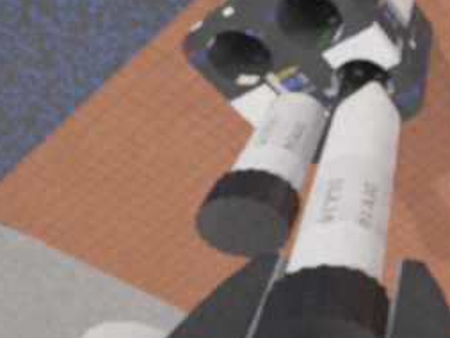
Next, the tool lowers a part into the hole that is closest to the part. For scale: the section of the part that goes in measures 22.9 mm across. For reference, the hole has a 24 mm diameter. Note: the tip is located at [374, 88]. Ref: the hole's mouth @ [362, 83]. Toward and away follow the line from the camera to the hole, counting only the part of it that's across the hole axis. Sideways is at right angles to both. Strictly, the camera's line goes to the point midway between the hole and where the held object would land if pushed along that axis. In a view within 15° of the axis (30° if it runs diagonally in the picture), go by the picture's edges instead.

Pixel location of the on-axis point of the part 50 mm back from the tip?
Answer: [354, 180]
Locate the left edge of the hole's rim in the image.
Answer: [332, 75]
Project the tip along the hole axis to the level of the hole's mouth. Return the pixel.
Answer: [374, 86]
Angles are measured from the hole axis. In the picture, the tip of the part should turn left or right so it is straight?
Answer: right
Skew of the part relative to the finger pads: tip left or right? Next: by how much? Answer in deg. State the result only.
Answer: left, 4°
